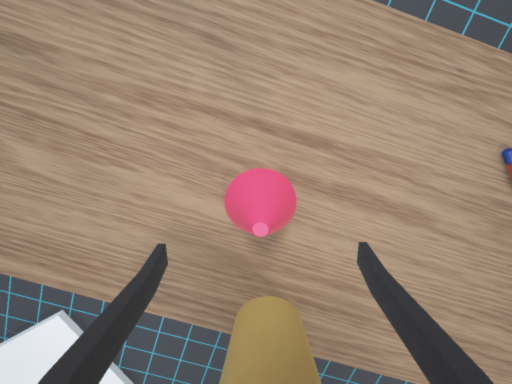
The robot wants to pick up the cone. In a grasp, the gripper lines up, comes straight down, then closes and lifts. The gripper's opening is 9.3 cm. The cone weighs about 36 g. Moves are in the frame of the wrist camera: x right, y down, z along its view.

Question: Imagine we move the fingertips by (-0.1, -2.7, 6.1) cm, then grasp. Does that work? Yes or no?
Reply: No

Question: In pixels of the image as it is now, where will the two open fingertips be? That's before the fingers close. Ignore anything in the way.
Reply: (188, 197) and (329, 196)

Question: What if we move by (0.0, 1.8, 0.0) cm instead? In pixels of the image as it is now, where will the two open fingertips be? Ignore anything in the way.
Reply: (166, 290) and (357, 289)

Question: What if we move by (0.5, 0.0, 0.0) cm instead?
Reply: (177, 254) and (367, 252)

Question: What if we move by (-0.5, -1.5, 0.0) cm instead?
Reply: (157, 223) and (348, 222)

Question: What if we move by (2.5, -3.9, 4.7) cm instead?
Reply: (225, 178) and (375, 177)

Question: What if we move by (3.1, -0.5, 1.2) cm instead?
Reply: (231, 239) and (410, 238)

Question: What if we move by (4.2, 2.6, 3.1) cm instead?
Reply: (252, 290) and (415, 289)

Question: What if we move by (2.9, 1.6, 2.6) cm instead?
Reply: (229, 275) and (395, 274)

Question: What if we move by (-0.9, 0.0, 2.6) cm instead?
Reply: (161, 246) and (328, 244)
